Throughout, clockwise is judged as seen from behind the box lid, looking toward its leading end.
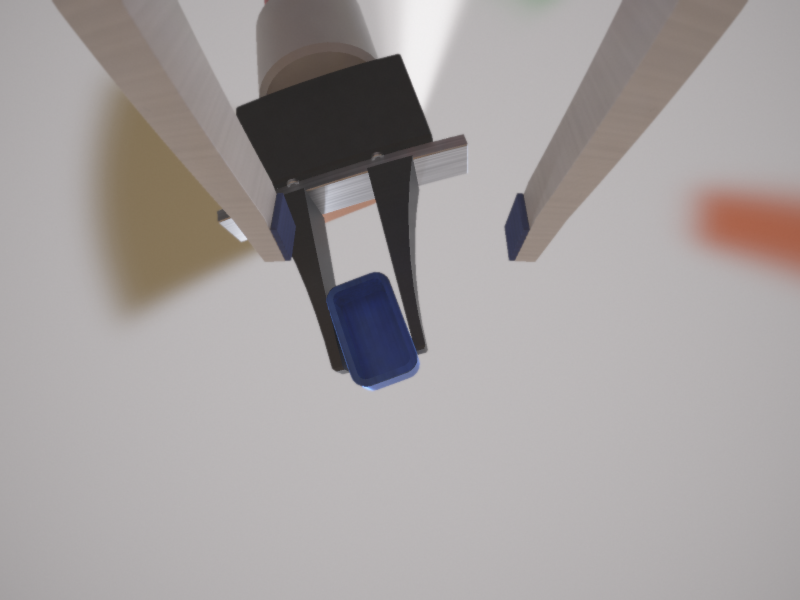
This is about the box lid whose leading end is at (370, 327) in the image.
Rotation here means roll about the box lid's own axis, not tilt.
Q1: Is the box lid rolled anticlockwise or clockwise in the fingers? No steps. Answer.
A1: clockwise
